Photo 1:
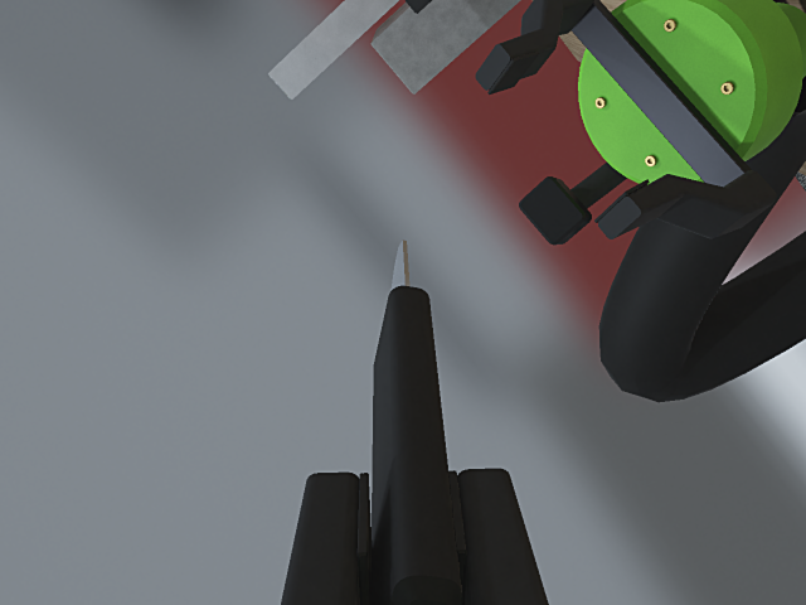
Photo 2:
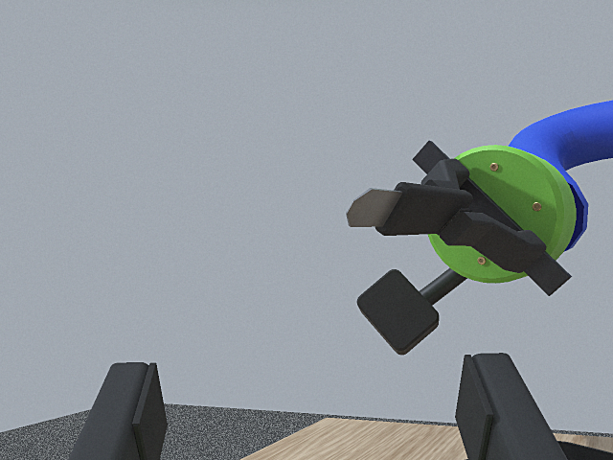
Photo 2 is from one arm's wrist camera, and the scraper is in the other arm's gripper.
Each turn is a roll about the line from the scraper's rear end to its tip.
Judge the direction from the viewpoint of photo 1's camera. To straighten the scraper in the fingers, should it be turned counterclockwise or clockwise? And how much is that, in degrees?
counterclockwise, 12 degrees
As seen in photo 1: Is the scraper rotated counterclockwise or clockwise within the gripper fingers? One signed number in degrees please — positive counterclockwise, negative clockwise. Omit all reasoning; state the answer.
-12
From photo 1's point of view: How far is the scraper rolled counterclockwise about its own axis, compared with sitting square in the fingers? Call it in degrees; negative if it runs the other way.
-12
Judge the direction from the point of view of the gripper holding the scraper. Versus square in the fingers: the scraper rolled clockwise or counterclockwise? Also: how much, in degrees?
clockwise, 12 degrees
